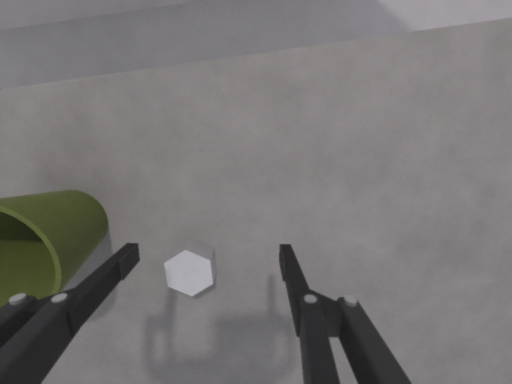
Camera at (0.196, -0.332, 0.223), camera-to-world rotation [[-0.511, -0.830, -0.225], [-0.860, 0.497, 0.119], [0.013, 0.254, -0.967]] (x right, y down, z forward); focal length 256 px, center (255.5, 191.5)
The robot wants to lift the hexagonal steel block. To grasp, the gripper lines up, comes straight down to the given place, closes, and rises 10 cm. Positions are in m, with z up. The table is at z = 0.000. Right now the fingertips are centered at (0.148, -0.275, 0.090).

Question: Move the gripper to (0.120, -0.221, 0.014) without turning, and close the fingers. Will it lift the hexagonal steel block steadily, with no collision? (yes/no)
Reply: yes
